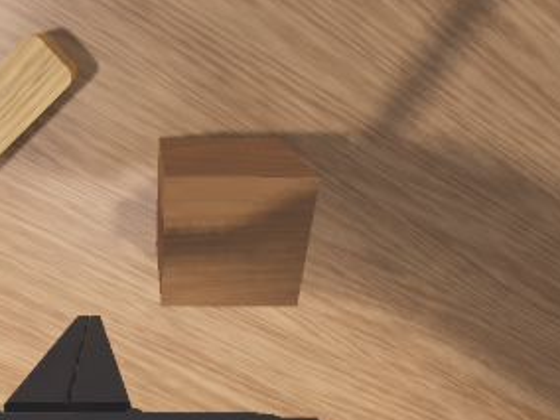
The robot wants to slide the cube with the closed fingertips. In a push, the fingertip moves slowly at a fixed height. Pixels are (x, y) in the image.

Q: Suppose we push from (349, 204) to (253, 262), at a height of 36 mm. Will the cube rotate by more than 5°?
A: Yes.
